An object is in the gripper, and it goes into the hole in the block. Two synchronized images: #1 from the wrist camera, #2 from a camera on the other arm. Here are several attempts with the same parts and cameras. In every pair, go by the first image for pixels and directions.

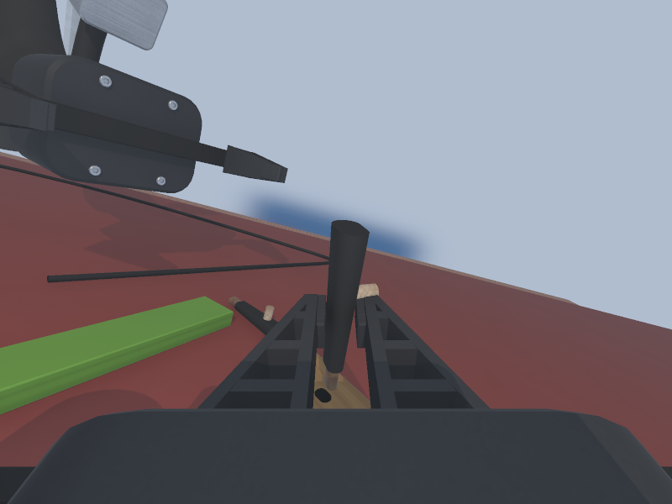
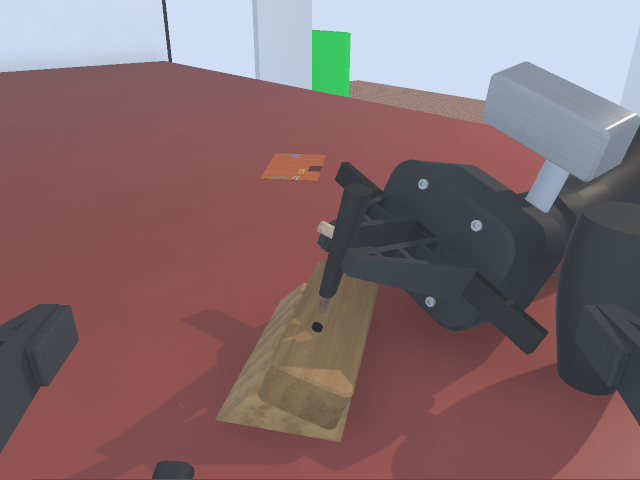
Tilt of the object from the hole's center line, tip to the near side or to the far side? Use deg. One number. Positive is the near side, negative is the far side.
3.2
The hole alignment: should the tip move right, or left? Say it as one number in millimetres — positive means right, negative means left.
-3
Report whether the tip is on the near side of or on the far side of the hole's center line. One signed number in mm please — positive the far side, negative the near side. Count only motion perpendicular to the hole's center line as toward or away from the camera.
-2
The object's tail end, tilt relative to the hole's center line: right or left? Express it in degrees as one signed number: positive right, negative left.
4.4
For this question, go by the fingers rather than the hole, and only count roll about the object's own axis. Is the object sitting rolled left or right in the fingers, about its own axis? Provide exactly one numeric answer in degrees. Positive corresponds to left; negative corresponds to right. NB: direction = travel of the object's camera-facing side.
-19.9
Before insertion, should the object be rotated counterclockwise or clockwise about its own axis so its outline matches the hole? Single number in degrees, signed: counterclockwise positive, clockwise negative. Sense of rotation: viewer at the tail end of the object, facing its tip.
20.7
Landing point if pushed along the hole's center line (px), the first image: (330, 399)
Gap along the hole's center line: 7 mm

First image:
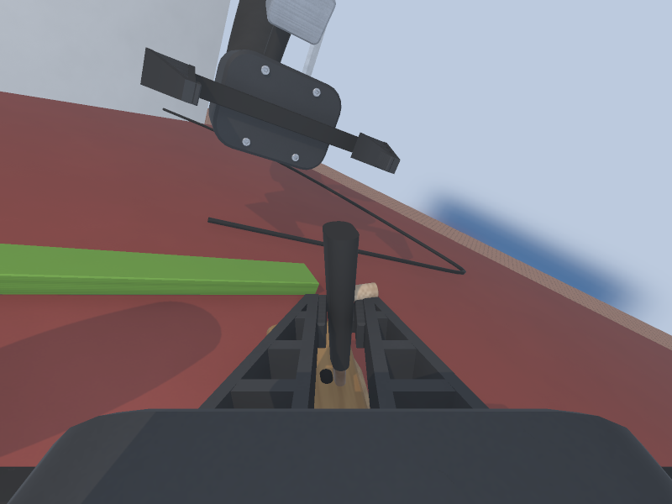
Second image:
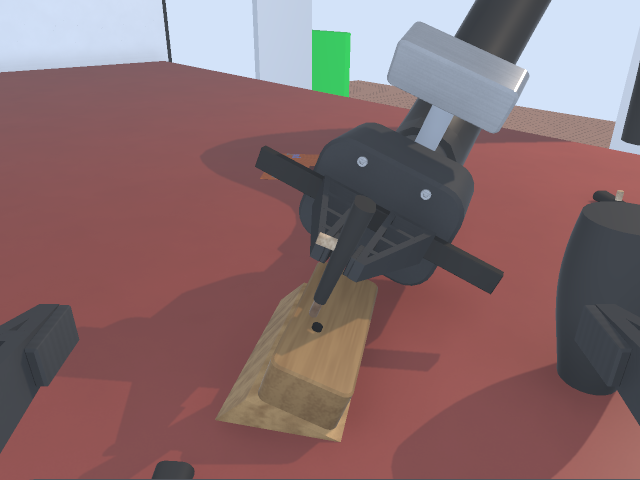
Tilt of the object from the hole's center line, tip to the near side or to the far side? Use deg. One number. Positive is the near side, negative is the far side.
0.3
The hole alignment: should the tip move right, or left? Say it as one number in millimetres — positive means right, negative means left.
-5
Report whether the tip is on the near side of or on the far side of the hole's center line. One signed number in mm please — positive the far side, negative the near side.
-4
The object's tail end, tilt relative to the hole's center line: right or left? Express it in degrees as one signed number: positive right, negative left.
-2.2
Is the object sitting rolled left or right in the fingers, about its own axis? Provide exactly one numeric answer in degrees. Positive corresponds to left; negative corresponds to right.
-14.2
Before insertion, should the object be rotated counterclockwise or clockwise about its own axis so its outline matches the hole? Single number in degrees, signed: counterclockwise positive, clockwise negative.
-5.5
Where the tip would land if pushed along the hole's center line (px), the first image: (339, 385)
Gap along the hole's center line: 3 mm

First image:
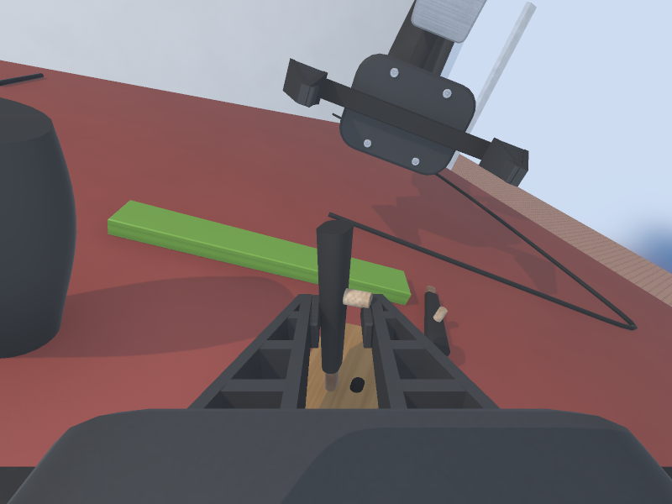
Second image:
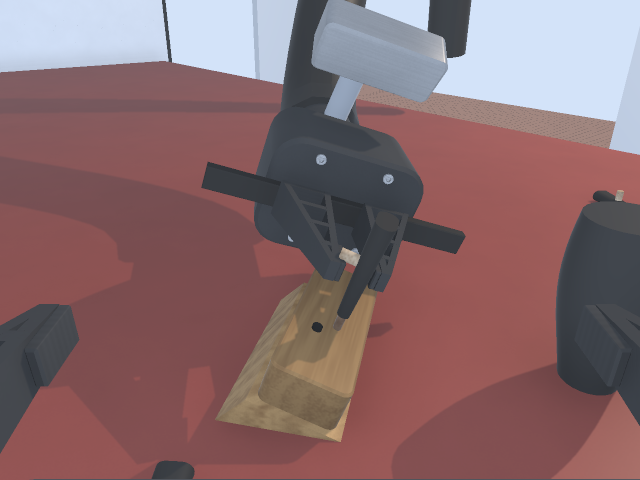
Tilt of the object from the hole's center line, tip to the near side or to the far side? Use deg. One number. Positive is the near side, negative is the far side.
5.0
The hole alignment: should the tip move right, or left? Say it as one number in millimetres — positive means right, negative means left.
9
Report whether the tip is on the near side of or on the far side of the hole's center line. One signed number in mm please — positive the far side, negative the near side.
-2
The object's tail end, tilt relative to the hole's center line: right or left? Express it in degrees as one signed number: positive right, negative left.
1.1
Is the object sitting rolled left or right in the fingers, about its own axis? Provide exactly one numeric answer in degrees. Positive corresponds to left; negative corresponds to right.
19.1
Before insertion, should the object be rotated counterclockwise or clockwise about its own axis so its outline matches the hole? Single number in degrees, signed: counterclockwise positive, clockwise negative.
0.3
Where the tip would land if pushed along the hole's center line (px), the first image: (331, 388)
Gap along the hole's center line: 2 mm
